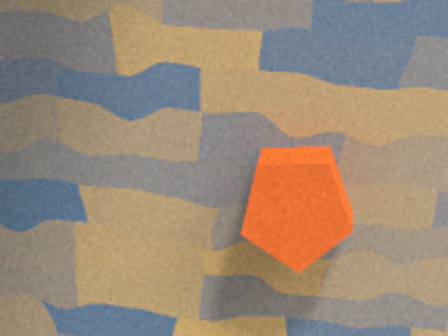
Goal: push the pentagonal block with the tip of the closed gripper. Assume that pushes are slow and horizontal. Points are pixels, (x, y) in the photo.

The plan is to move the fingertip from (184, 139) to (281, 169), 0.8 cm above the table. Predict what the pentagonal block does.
It slides, and turns clockwise by about 45° (seen from above).
